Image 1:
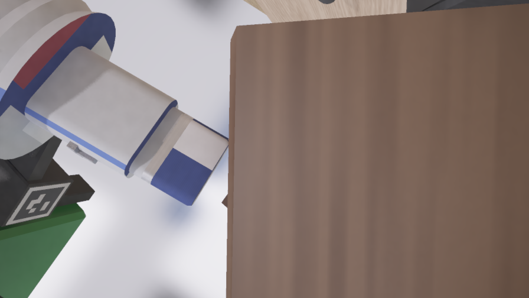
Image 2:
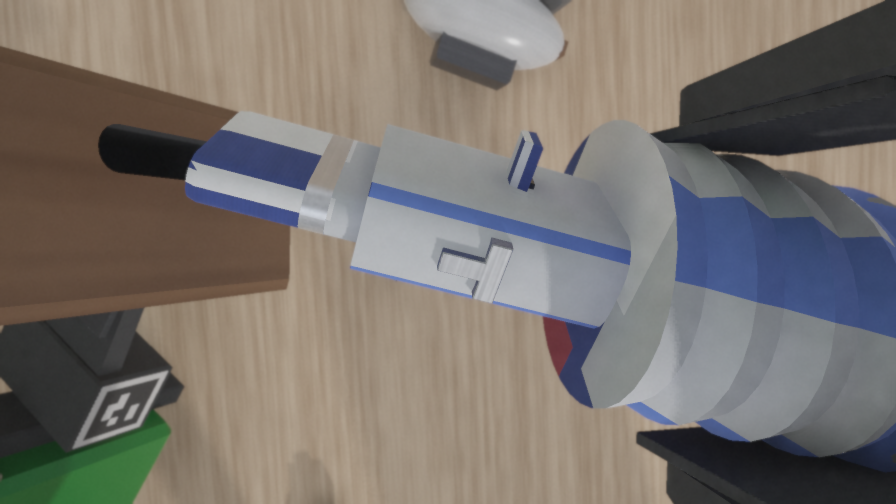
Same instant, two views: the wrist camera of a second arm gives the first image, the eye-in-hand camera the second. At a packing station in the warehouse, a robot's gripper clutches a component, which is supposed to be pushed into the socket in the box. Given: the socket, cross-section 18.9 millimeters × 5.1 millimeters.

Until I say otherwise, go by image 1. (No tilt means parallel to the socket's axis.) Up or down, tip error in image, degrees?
Down 28°
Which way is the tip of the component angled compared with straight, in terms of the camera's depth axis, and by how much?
Away from the camera, 17°
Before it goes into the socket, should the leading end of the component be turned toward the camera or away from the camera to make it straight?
toward
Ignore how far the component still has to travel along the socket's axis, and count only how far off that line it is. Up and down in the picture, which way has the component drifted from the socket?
Down
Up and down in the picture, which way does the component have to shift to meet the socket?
Up
